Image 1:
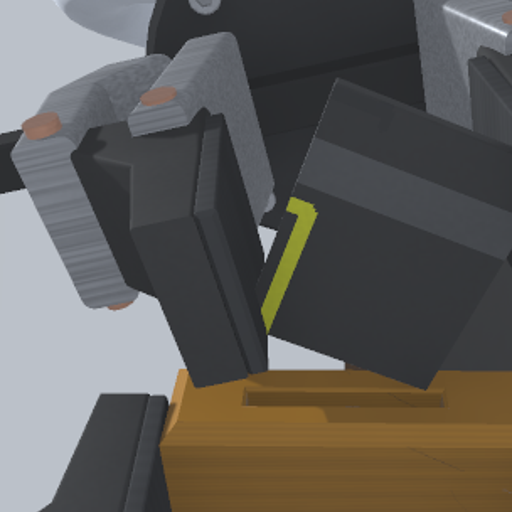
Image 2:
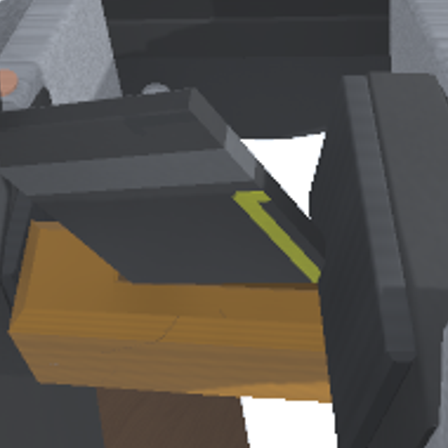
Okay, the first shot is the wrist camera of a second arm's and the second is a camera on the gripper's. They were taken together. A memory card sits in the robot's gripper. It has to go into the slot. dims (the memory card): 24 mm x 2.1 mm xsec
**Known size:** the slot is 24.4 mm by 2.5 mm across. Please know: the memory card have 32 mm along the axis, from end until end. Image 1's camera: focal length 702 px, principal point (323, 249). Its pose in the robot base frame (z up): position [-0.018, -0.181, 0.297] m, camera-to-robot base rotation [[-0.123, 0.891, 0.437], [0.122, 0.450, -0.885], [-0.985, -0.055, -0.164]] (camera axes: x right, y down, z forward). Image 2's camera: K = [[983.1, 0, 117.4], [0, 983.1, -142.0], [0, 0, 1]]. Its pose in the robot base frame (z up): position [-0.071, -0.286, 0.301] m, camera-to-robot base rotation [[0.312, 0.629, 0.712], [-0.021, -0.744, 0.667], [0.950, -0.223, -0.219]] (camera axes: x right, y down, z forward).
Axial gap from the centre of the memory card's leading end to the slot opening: 5 mm
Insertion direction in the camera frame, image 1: [0.00, 0.83, 0.56]
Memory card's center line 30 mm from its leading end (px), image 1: (439, 141)
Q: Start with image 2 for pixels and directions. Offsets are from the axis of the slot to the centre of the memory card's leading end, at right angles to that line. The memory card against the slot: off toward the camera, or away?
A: toward the camera
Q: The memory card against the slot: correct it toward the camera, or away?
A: away
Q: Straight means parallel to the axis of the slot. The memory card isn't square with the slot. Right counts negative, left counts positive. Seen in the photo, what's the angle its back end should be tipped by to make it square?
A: -20°
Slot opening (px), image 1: (344, 397)
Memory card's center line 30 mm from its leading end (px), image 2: (79, 124)
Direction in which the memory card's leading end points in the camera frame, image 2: [0.51, 0.66, 0.56]
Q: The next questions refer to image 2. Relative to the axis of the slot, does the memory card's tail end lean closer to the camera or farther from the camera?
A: Farther
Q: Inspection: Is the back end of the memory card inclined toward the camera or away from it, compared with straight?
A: The back end is inclined 4° away from the camera.
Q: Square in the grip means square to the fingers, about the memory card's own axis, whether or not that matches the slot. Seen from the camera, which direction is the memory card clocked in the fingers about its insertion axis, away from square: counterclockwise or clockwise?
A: clockwise
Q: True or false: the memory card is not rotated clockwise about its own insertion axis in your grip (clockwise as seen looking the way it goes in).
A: False
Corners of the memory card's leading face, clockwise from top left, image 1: (244, 316), (424, 380), (425, 391), (240, 326)
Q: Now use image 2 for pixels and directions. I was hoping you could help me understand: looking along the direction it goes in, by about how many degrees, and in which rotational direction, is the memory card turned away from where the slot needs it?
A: 6° clockwise
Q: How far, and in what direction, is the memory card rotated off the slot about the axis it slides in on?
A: 6 degrees clockwise
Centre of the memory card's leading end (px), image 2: (234, 273)
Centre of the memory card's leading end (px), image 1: (335, 354)
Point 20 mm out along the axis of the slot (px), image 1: (348, 264)
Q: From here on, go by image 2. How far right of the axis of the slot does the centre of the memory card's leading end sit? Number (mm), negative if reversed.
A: 1
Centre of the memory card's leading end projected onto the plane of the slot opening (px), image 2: (239, 295)
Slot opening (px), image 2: (229, 273)
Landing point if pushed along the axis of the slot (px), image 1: (334, 383)
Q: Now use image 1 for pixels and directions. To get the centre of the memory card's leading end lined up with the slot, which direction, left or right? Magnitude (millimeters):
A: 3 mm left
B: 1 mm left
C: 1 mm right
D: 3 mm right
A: C
